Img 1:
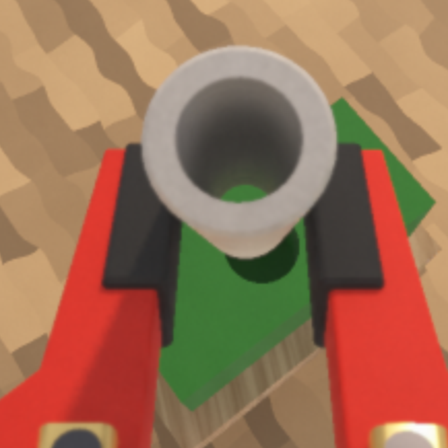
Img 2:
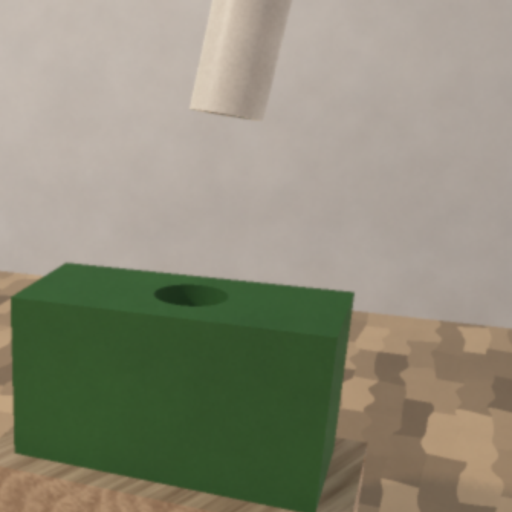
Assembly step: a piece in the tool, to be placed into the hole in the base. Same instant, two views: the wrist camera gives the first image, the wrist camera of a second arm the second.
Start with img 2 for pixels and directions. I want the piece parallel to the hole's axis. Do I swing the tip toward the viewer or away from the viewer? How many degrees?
6.9° away
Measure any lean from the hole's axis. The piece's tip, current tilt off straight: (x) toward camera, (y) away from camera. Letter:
x
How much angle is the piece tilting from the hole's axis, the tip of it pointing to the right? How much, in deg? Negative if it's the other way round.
-9.2
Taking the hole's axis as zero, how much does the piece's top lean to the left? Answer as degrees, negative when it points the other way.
-9.2
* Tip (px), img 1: (245, 213)
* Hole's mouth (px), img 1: (261, 245)
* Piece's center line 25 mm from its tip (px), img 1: (244, 202)
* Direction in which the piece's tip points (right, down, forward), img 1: [0.02, 0.19, 0.98]
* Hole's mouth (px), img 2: (191, 295)
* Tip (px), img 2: (226, 115)
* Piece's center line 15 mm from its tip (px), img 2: (242, 43)
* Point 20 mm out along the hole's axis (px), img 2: (195, 212)
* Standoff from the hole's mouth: 41.7 mm
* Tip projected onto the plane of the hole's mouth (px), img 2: (214, 296)
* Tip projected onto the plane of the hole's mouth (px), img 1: (244, 261)
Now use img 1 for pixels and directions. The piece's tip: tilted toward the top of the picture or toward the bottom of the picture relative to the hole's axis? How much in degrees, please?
11.4° up
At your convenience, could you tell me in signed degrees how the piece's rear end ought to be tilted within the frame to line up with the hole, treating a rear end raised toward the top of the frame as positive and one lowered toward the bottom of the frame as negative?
+11.4°
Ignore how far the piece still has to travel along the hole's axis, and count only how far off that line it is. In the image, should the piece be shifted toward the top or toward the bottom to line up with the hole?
Toward the top
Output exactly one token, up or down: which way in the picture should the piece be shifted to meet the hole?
up
